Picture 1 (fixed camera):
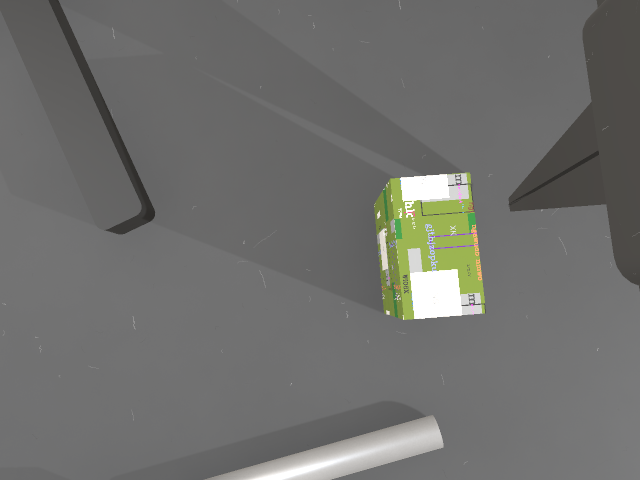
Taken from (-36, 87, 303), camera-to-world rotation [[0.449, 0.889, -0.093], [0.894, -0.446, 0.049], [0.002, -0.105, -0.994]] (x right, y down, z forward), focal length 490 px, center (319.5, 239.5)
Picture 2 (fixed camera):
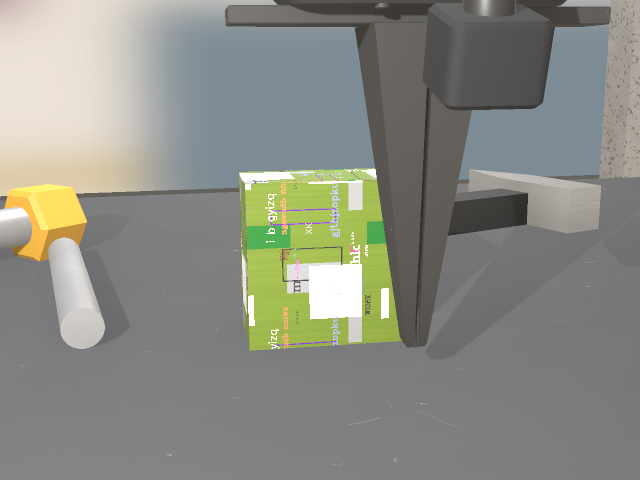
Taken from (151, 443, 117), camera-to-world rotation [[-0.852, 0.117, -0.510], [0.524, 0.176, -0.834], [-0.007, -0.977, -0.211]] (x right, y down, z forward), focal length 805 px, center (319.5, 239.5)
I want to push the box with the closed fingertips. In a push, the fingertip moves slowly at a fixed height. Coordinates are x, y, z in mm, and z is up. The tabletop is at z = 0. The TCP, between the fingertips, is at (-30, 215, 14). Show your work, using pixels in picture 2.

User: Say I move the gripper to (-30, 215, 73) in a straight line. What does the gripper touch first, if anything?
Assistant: Path of the gripper's tip: (413, 343) to (415, 188)
Height above the table: 14 mm to 73 mm
Nothing is in the way.
Answer: Nothing
